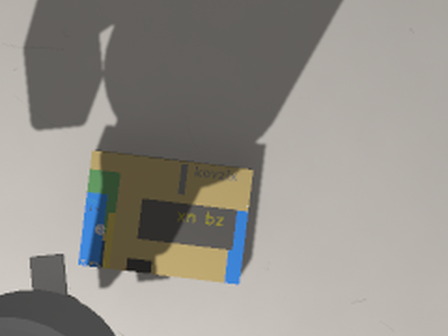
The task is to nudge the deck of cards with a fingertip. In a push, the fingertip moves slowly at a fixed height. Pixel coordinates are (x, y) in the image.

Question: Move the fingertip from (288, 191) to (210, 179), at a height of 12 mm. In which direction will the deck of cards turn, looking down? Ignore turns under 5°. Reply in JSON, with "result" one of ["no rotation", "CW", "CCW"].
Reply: {"result": "CCW"}

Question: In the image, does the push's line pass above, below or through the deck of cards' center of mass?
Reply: Above it

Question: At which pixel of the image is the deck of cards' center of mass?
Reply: (166, 216)

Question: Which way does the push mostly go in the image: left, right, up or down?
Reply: left
